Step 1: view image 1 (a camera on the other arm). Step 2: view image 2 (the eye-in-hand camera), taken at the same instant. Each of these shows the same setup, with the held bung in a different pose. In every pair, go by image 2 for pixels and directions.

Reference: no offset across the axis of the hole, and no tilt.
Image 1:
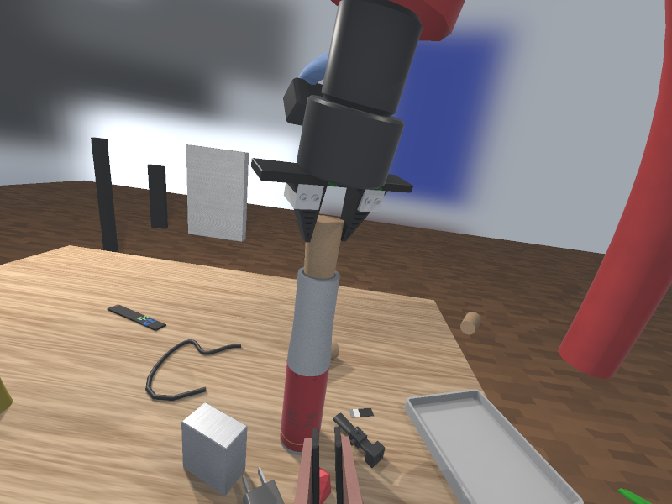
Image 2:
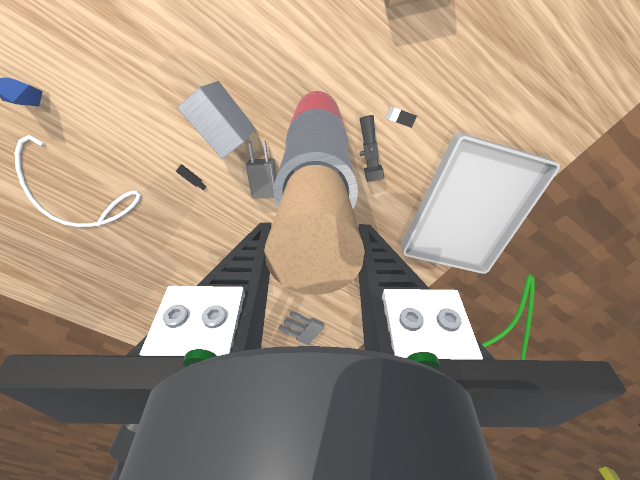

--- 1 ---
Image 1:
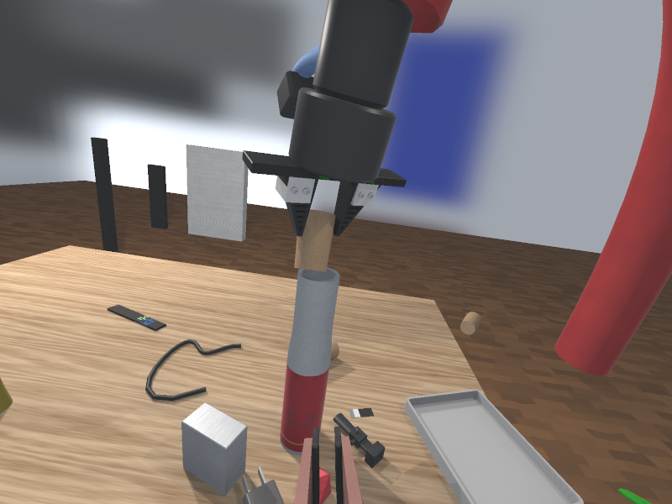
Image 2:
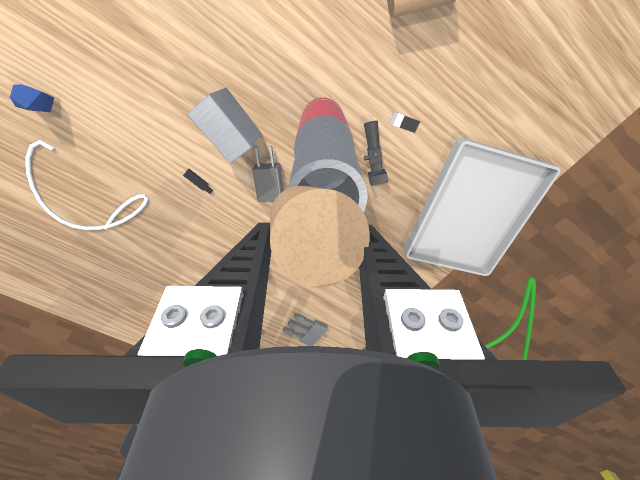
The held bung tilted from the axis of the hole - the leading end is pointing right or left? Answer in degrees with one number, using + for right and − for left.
-10
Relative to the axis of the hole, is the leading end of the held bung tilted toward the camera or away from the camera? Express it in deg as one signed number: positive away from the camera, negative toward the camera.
18
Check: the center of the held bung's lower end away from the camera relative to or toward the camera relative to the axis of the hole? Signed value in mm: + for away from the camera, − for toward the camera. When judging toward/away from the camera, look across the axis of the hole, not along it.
5.3
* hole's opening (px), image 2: x=327, y=199

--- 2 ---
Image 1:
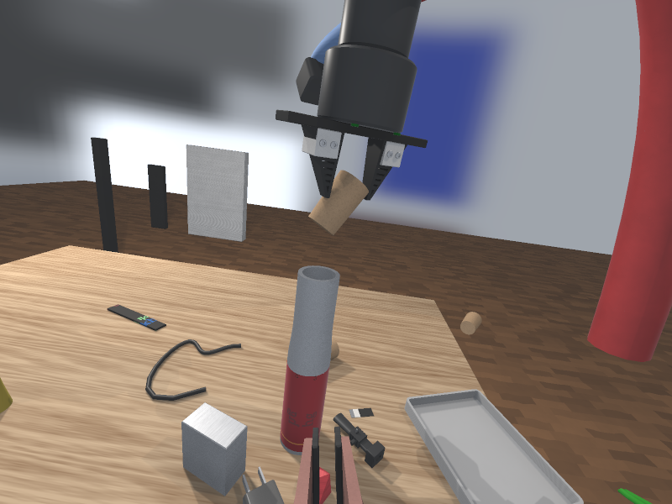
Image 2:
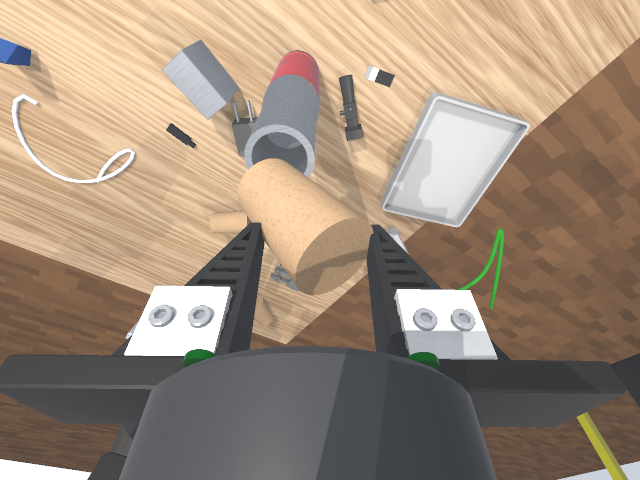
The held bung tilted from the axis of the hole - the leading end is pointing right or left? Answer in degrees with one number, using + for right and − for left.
-33
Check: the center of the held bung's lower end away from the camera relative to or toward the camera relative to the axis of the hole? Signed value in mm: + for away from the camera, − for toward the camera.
-5.7
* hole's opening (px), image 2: x=279, y=159

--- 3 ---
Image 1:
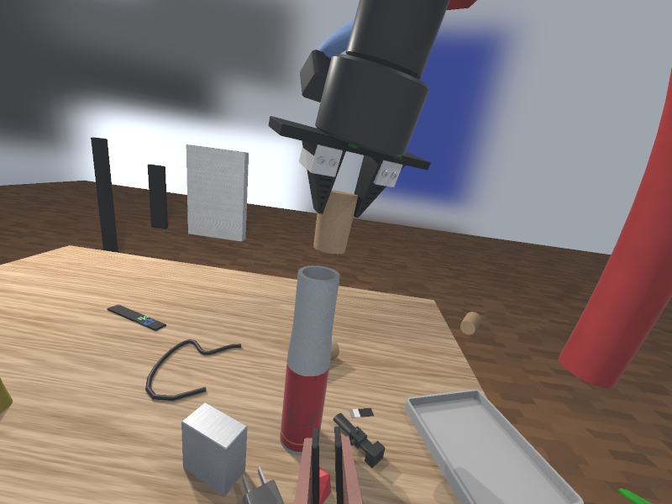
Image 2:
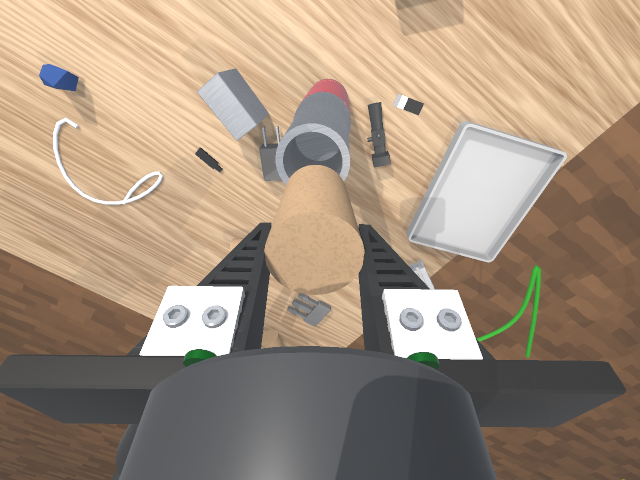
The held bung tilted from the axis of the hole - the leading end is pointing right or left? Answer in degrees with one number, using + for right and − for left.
-3
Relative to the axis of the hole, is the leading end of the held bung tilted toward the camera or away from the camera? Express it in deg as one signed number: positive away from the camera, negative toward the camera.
1
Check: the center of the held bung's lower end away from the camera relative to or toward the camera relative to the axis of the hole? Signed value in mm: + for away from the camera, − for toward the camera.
4.9
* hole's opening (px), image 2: x=312, y=162
